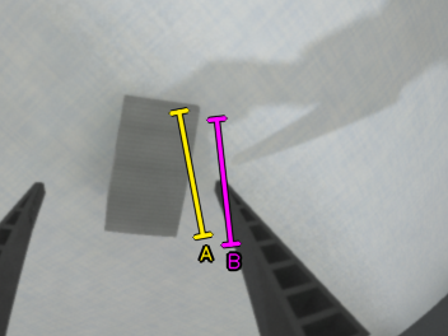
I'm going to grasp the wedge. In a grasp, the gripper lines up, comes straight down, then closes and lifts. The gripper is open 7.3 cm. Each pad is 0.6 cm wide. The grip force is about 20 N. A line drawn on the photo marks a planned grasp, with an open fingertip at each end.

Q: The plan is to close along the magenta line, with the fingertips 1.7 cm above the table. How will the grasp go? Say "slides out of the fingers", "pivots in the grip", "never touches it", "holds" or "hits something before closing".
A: never touches it
